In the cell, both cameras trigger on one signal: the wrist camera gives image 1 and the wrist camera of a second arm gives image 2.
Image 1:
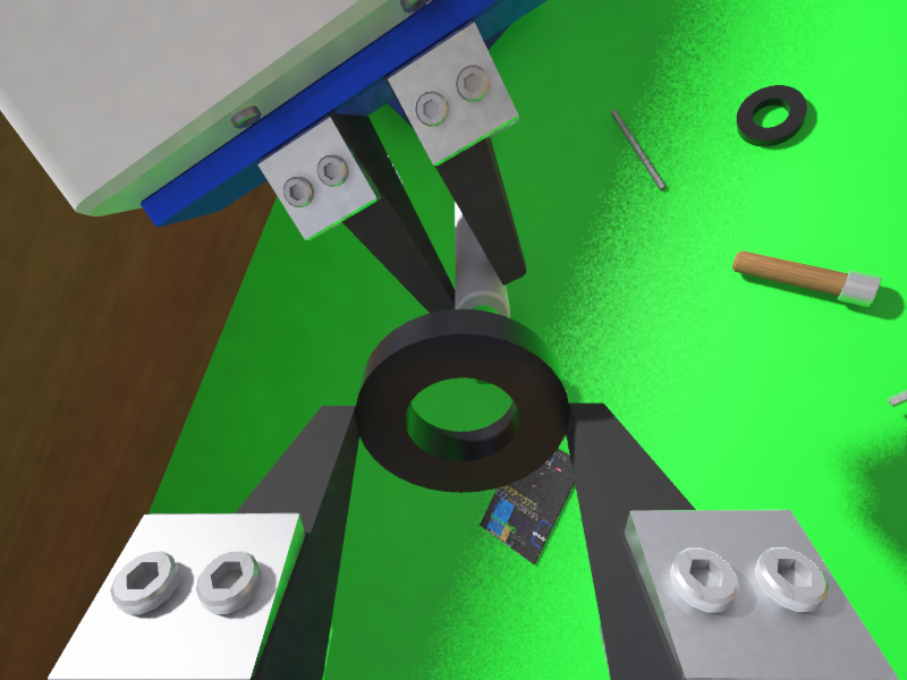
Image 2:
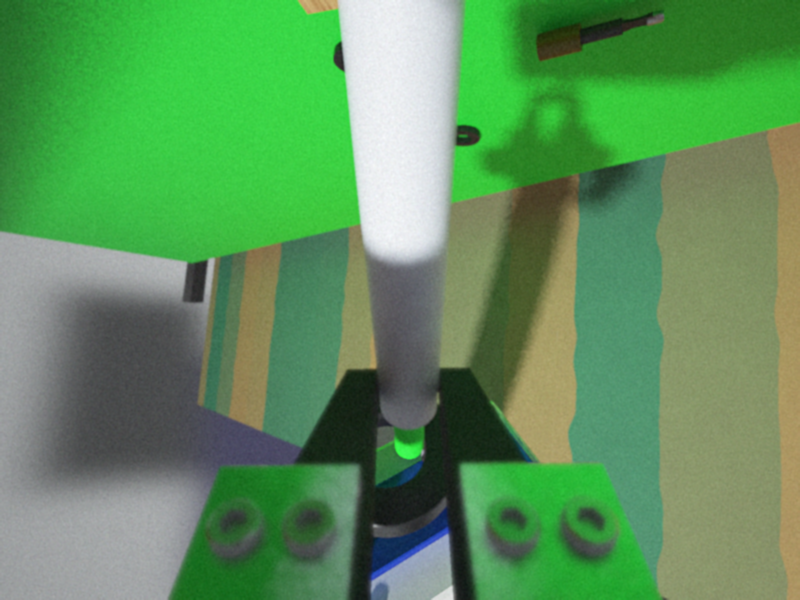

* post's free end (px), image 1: [487, 374]
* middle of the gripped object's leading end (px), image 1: [461, 393]
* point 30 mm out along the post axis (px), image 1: [499, 524]
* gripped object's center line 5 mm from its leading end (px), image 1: [462, 412]
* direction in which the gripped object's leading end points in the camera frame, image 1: [0.00, -0.55, 0.83]
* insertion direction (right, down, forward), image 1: [0.01, -0.55, 0.83]
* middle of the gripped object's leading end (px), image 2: [386, 447]
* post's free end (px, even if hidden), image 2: [409, 446]
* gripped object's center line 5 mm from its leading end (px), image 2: [387, 456]
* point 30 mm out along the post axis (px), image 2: [410, 494]
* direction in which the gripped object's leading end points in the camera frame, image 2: [-0.03, -0.69, -0.72]
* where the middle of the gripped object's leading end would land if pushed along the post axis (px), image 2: [386, 445]
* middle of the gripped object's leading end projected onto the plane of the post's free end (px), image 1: [461, 387]
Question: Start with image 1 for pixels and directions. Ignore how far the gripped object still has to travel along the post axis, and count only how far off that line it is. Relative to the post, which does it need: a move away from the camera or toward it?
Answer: toward
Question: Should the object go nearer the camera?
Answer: Yes
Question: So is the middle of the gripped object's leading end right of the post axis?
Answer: no
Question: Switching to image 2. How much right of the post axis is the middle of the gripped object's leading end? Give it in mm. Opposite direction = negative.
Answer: -5.4
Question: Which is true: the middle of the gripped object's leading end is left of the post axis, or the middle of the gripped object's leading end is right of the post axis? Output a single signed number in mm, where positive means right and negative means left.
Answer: -5.4
